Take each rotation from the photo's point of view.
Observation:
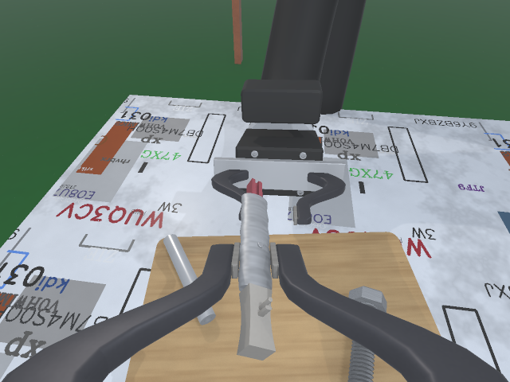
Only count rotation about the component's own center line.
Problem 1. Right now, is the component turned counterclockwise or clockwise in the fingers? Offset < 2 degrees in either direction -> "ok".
Clockwise
